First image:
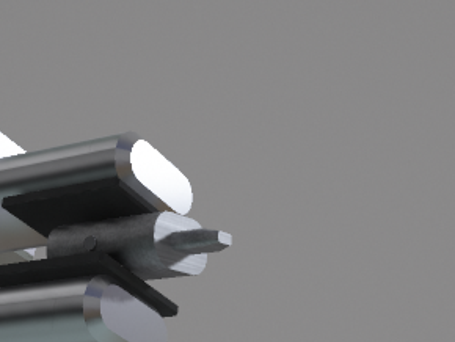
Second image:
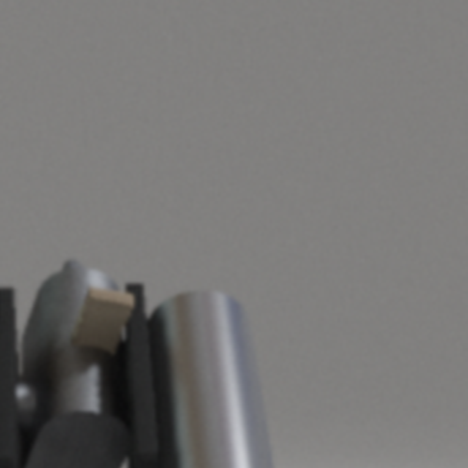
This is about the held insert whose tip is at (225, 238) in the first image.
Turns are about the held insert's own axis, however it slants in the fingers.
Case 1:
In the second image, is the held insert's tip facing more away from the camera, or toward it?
away

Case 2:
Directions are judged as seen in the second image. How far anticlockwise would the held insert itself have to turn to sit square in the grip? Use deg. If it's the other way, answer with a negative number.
17
